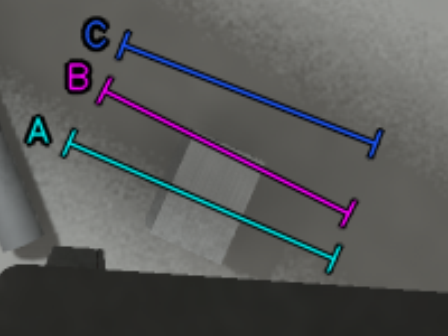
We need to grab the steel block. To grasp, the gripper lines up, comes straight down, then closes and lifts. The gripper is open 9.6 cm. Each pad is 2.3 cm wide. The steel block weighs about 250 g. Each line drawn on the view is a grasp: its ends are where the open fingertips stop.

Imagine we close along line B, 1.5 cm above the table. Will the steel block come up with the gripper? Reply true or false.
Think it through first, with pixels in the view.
Open fingertips: (104, 90) and (348, 213)
Way in: clear.
The fingers overlap it by 1.8 cm from their tips.
Width at the pads: 2.6 cm
Once gripped, the pads press on it head-on.
Weight: about 250 g
Center of mass: (202, 192), 1.4 cm horizontally from the middle of where it's gripped
The pads can hold that.
Answer: true
